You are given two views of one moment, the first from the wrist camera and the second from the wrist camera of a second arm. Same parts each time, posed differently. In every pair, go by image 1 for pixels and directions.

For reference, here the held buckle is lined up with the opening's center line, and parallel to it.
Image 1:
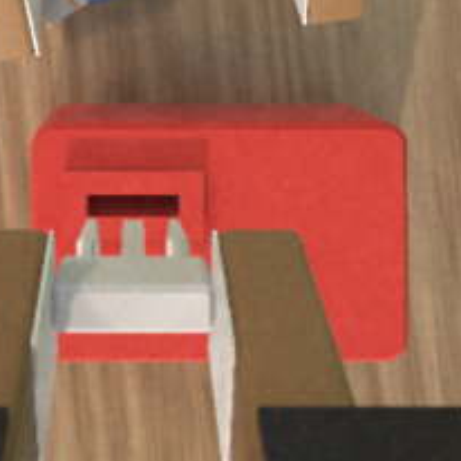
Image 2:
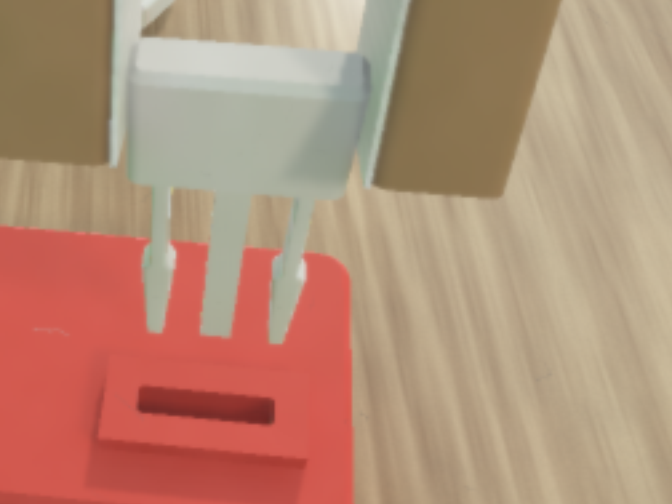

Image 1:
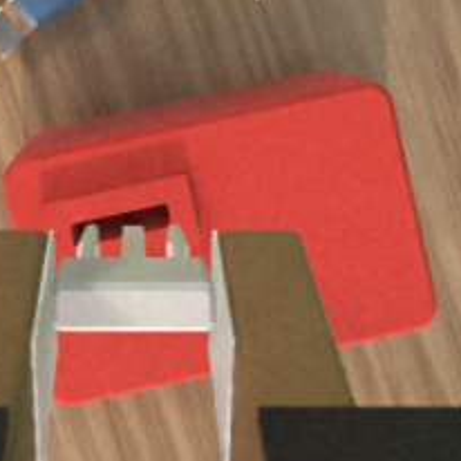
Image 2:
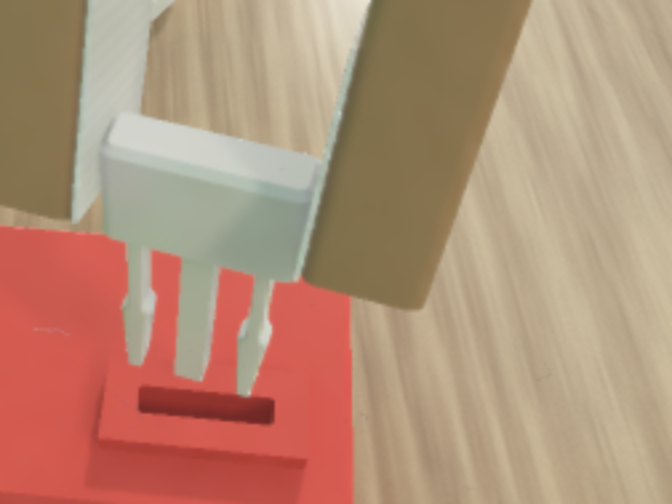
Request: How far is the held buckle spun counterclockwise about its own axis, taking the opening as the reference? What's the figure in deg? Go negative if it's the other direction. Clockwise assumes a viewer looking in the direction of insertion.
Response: -12
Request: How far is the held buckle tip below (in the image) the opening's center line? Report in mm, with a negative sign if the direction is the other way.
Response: -0.5
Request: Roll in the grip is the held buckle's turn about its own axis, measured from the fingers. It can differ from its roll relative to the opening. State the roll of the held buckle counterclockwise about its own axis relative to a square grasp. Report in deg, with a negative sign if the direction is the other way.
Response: 0
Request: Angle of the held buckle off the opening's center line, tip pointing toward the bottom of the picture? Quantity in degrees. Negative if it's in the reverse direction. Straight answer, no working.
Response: 2
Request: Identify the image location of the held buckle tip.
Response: [133, 235]
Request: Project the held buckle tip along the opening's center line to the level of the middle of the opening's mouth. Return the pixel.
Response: [133, 223]

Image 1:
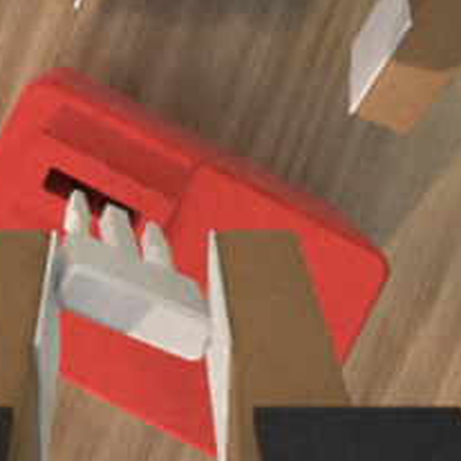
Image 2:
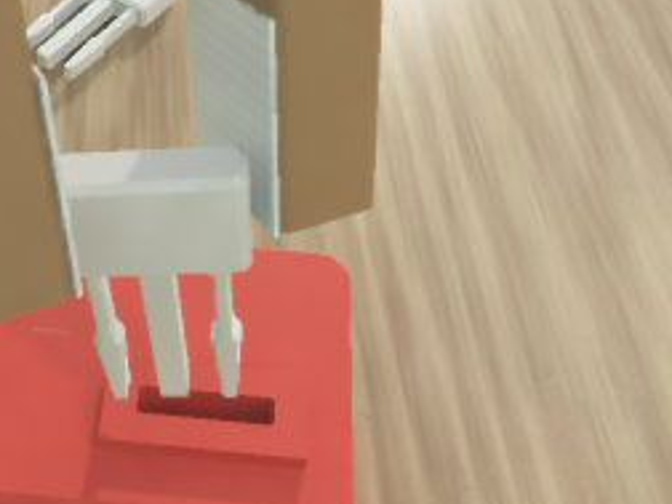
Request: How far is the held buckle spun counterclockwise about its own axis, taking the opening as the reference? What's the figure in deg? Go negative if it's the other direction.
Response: 3
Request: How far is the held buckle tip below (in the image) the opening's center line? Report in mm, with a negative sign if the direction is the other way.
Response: 2.1
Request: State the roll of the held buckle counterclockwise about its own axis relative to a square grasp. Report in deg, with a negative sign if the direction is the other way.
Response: -25
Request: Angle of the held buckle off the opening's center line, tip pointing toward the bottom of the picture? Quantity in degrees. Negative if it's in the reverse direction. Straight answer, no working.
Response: -5
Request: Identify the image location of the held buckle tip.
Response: [112, 216]
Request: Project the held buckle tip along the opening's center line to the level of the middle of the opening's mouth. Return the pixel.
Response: [113, 210]
